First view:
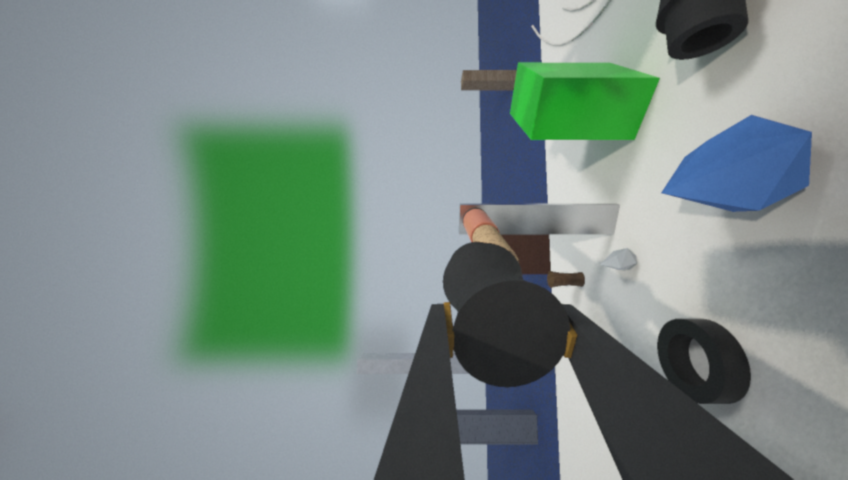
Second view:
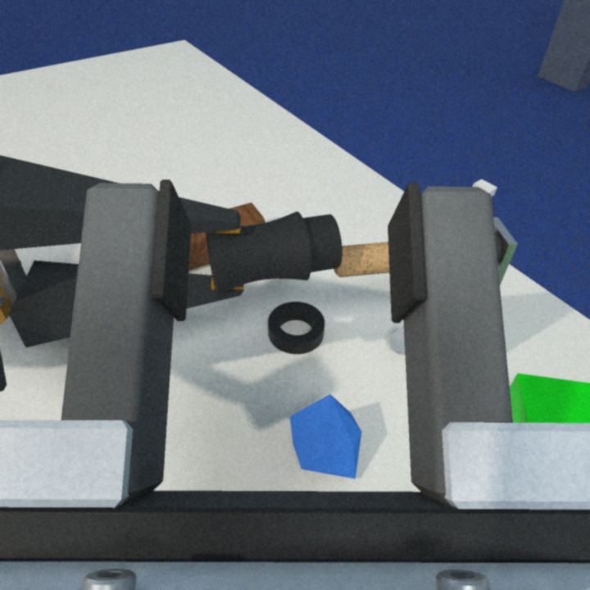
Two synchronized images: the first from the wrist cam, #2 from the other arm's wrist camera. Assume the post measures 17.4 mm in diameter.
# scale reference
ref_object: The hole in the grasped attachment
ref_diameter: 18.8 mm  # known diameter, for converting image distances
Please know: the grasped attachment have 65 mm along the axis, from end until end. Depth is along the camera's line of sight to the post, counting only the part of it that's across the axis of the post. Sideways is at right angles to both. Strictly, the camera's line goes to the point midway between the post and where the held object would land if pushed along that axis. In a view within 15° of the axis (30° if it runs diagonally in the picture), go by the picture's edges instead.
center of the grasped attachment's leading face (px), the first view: [476, 268]
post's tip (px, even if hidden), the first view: [503, 266]
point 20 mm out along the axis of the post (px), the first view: [513, 283]
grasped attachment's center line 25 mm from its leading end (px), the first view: [485, 287]
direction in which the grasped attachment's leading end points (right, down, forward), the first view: [0.00, -0.23, 0.97]
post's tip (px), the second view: [335, 262]
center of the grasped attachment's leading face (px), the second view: [333, 241]
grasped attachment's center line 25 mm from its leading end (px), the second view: [287, 248]
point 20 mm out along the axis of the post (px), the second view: [299, 265]
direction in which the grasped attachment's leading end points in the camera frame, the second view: [0.96, -0.16, 0.21]
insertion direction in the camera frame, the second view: [0.99, -0.10, 0.14]
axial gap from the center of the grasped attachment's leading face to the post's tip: 2.0 mm
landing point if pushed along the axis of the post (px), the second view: [337, 241]
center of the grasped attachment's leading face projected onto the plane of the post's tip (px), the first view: [475, 267]
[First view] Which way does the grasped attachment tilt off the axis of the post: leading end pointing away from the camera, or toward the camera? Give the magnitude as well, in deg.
5 deg away
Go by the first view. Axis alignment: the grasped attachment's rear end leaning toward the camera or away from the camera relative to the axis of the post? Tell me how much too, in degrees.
5 deg toward
